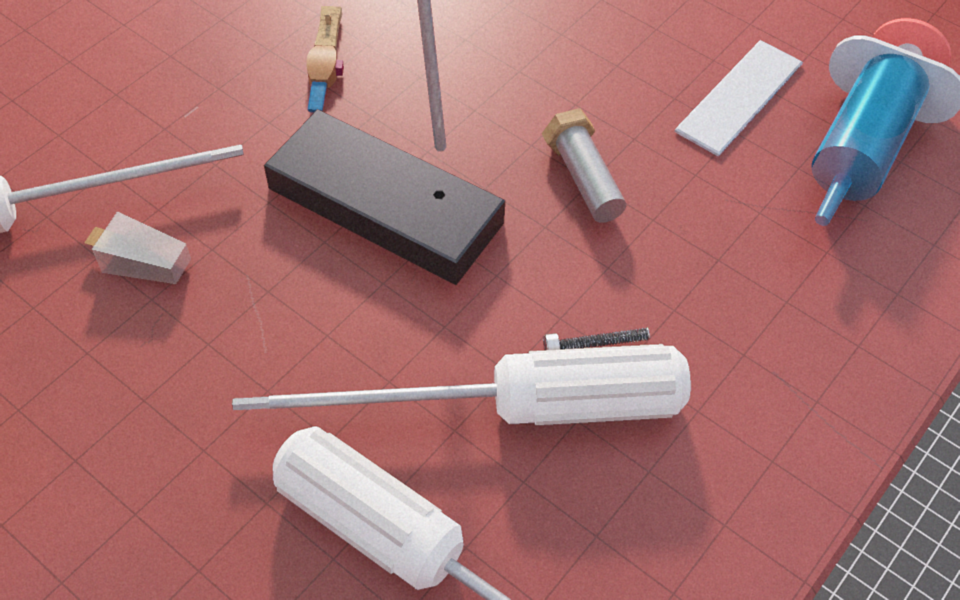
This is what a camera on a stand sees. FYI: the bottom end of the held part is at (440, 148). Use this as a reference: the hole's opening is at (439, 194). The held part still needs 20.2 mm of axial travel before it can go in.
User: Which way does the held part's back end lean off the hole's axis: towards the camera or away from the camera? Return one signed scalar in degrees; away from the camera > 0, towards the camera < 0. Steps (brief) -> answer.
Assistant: If it were straight, the held part would be seen about 42° from end-on
It's seen about 45° from end-on
Its back end leans 45 - 42 = 3° away from the camera, so its lower end points towards the camera
So: +3
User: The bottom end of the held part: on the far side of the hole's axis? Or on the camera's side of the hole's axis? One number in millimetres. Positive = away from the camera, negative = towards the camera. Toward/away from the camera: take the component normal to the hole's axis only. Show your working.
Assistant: Lower end at (440, 148), hole at (439, 194)
Gap along the axis ≈ 20.2 mm
Pushed straight in, it lands at (441, 192)
Its miss has a component of 2.7 px away from the camera
Scale that way ≈ 2.49 px/mm
Offset = 2.7 / 2.49 = 1.1 mm
So: +1.1
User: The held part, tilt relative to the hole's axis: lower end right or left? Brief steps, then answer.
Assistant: Lower end at (440, 148)
50 mm back along its center line: (425, 11)
If it were straight, that would be at (438, 18)
The difference has a component of 13.5 px left
At about 3.85 px/mm, that's 13.5 / 3.85 = 3.5 mm
Its back end leans asin(3.5 / 50) = 4° that way, so its lower end points right
So: right
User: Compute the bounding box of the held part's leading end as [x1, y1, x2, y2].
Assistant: [435, 144, 446, 151]
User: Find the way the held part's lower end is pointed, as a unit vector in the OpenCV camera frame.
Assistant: [0.05, 0.61, 0.79]
